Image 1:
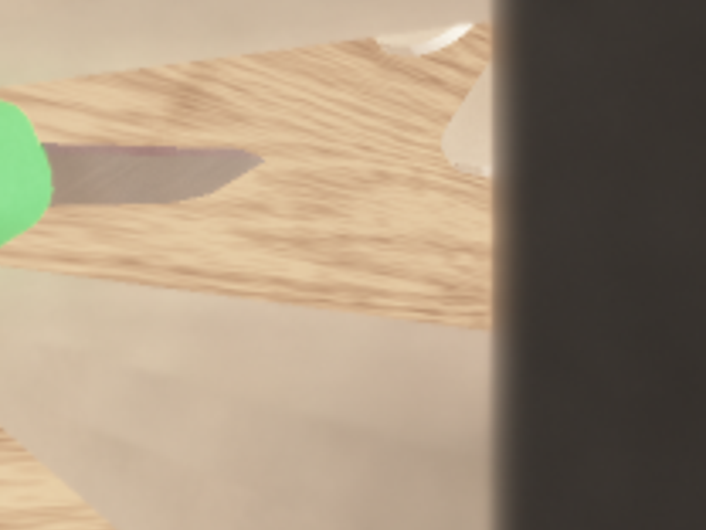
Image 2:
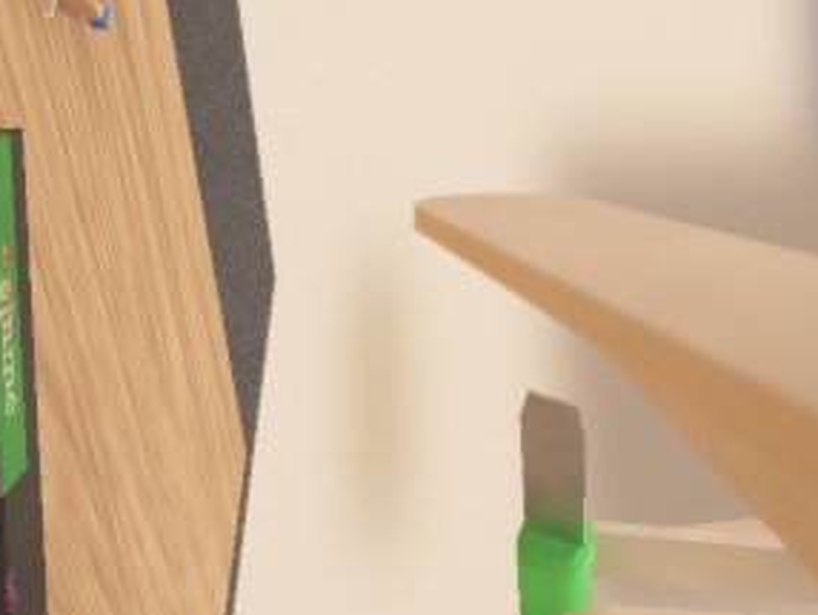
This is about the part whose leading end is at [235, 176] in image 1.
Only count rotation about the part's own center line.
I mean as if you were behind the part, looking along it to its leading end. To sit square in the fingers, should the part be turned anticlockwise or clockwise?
Clockwise
